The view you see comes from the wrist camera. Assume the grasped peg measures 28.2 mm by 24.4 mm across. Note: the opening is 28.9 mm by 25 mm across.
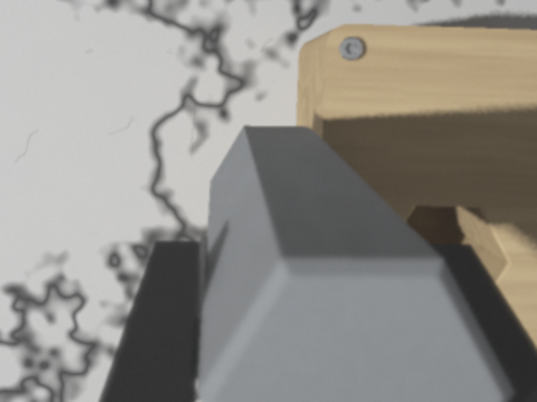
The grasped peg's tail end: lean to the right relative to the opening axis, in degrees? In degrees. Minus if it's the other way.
1
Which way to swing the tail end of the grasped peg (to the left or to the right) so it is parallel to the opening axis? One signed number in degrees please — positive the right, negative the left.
-1
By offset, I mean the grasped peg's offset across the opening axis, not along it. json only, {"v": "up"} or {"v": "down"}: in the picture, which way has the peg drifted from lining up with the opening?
{"v": "up"}
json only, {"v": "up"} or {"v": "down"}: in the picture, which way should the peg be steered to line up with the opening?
{"v": "down"}
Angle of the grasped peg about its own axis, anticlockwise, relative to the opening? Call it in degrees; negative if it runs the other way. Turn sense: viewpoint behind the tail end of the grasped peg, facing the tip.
1
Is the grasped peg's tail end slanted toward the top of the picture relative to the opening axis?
No
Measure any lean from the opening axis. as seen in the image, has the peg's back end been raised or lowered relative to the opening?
it's been lowered.
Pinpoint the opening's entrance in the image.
(445, 261)
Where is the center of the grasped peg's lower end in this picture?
(274, 180)
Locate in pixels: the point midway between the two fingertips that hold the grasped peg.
(311, 265)
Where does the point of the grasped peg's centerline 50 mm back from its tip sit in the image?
(295, 233)
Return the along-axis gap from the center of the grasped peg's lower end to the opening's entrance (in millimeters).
2 mm
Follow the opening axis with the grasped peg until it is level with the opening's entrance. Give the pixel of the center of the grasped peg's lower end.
(274, 179)
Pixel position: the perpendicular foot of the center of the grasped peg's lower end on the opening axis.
(447, 263)
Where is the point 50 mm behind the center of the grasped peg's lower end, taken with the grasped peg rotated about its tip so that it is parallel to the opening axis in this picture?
(291, 217)
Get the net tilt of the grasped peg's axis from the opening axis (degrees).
3 degrees
